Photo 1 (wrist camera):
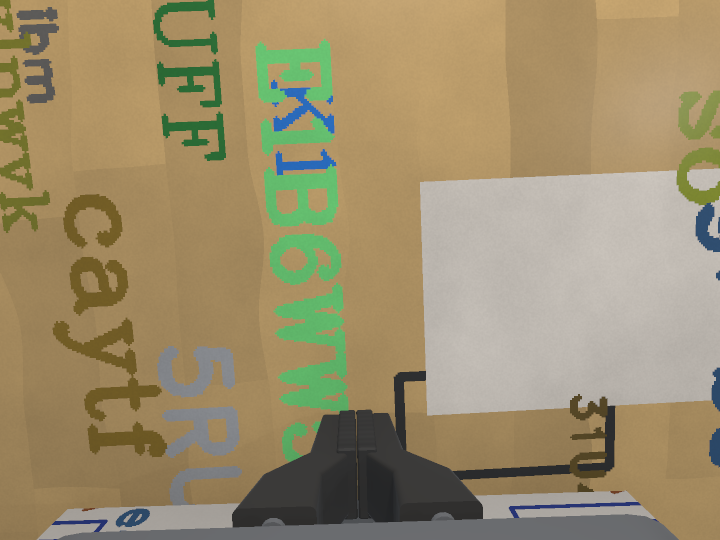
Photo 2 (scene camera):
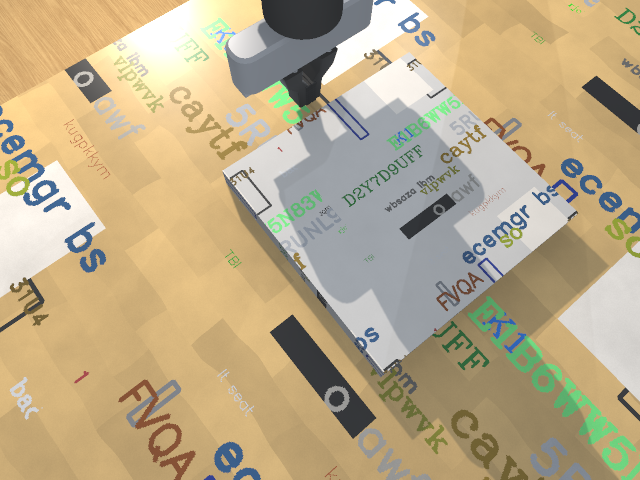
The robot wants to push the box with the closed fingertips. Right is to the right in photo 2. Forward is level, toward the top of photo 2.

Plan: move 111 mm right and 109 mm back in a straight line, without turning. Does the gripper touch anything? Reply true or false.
true
